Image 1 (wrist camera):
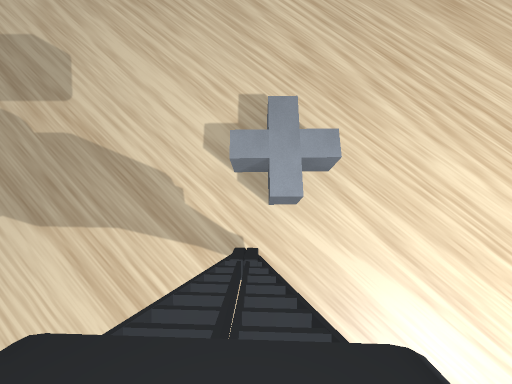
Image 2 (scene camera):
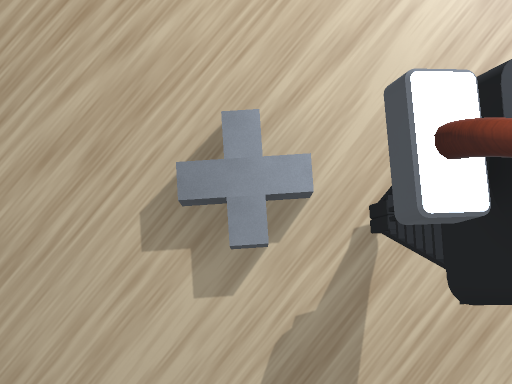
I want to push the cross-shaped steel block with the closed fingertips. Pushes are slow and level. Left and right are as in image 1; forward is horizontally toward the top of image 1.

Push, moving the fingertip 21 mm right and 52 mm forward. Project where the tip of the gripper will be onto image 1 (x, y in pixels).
[275, 184]

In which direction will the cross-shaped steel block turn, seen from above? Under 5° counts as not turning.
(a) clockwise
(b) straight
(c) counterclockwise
b

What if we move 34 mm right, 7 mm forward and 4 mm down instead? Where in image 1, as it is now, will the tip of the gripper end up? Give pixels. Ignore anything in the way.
[293, 246]

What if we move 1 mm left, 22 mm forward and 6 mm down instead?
[246, 224]
